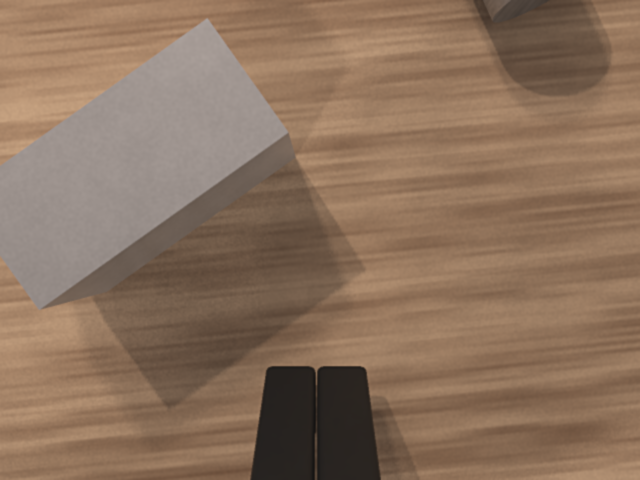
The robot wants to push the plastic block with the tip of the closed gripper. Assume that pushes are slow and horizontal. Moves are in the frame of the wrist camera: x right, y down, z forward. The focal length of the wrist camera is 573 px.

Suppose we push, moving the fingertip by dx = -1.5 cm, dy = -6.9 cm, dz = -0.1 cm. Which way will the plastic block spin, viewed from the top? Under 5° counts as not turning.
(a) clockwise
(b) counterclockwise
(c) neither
b

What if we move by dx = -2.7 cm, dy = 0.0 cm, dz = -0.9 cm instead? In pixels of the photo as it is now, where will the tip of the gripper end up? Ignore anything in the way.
[172, 406]

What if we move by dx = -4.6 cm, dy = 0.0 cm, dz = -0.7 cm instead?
[69, 403]
